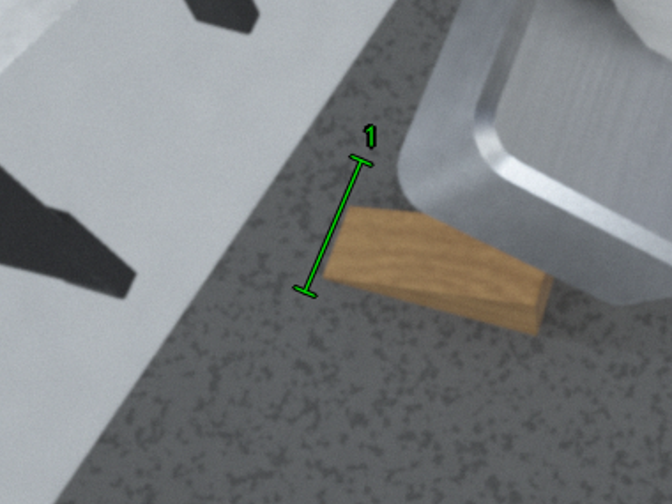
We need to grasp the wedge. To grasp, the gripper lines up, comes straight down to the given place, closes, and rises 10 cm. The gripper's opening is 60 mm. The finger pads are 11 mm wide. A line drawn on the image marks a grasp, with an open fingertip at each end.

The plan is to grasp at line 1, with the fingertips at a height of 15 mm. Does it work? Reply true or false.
false
